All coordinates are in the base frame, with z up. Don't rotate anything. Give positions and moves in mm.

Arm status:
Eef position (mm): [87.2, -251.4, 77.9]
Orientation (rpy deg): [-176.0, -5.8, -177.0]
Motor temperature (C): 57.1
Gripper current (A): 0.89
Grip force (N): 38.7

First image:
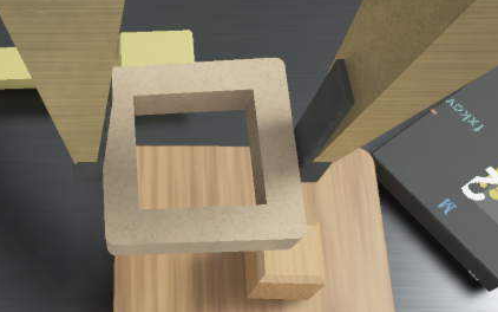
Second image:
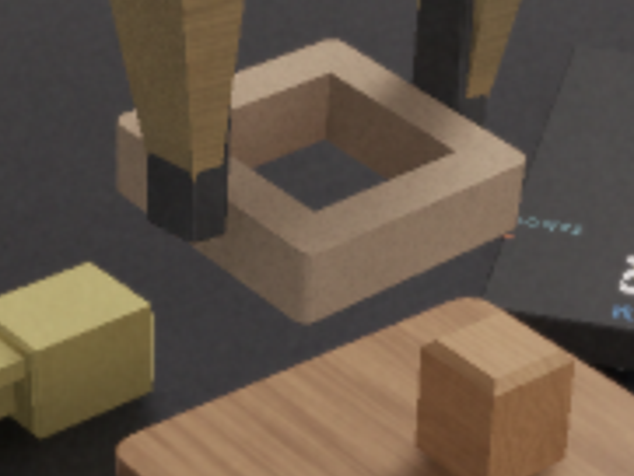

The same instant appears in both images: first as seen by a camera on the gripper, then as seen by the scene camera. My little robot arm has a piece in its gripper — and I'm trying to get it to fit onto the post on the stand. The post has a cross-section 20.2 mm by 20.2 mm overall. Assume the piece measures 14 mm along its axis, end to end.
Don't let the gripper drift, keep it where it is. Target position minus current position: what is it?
[0.0, 0.0, 0.0]
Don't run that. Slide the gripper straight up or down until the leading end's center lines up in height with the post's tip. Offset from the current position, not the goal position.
[0.0, 0.0, -33.3]
